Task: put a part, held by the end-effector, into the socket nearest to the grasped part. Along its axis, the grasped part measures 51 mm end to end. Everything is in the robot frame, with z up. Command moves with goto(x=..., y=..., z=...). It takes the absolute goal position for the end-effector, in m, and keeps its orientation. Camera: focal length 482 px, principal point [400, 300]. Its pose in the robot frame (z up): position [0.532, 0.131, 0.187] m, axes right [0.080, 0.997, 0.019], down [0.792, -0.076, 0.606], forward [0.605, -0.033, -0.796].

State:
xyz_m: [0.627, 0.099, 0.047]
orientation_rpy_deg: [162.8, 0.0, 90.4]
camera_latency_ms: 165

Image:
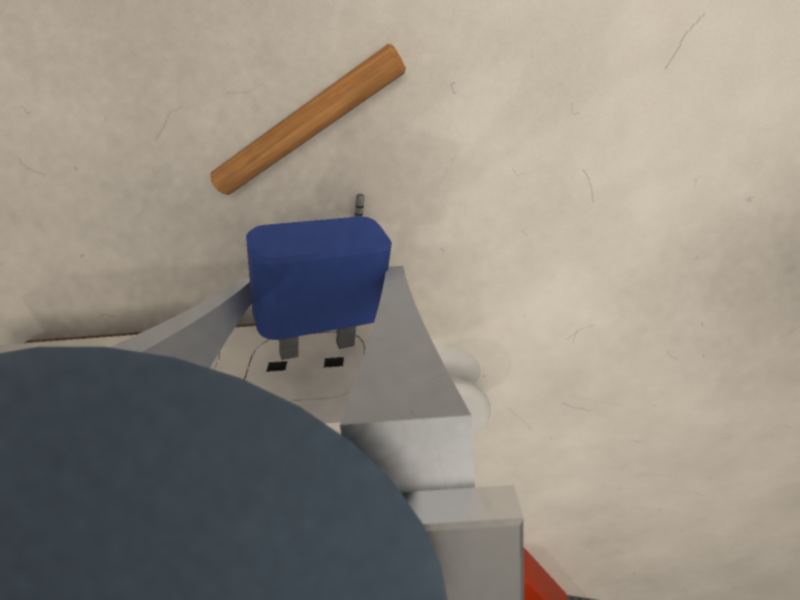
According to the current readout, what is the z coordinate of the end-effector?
0.047 m
